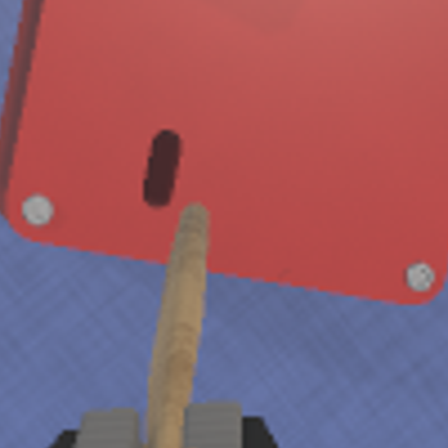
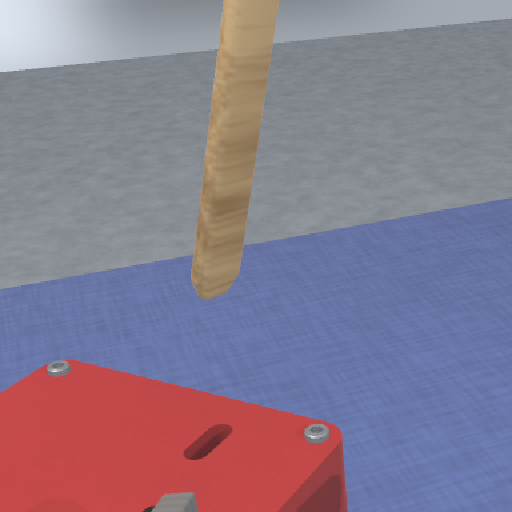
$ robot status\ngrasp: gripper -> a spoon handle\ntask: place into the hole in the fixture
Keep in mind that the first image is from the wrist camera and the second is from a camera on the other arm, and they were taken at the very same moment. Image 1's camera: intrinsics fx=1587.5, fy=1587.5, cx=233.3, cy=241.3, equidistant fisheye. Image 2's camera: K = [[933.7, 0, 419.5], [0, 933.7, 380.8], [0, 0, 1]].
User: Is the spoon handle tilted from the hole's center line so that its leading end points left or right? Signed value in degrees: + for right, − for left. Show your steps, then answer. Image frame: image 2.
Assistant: Leading end at (213, 293)
50 mm back along its center line: (247, 33)
If it were straight, that would be at (173, 27)
The difference has a component of 72.1 px right
At about 5.92 px/mm, that's 72.1 / 5.92 = 12.2 mm
Its rear end leans asin(12.2 / 50) = 14° that way, so its leading end points left
So: -14

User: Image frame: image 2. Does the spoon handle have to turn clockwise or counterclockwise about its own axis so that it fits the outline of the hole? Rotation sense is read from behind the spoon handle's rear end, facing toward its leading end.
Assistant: counterclockwise

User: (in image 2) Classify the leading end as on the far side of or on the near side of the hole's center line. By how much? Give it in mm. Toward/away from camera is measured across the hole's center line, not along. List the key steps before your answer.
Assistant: Leading end at (213, 293), hole at (208, 441)
Gap along the axis ≈ 30.3 mm
Pushed straight in, it lands at (231, 420)
Its miss has a component of 16.6 px to the far side
Scale that way ≈ 2.59 px/mm
Offset = 16.6 / 2.59 = 6.4 mm
So: 6.4 mm to the far side
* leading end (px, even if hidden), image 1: (188, 237)
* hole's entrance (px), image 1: (162, 169)
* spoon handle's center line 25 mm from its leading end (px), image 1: (183, 275)
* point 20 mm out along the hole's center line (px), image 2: (194, 357)
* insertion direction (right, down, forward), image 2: [0.02, 0.86, 0.52]
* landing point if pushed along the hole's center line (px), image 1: (152, 217)

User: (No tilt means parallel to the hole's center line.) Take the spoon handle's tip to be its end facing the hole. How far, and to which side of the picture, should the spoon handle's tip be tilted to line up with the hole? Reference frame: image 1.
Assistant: 13° to the left

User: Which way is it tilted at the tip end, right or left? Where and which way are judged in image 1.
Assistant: right

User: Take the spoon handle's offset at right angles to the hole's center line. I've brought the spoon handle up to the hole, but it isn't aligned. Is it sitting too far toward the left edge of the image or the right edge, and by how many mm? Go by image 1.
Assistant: The left edge, 1.8 mm

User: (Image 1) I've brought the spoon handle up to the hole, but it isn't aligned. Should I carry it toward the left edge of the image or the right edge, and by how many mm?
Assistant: The right edge, 1.8 mm

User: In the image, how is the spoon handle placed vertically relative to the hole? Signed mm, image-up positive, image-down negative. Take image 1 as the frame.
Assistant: -8.2 mm

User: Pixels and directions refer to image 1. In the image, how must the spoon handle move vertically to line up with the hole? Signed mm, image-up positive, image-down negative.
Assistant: +8.2 mm
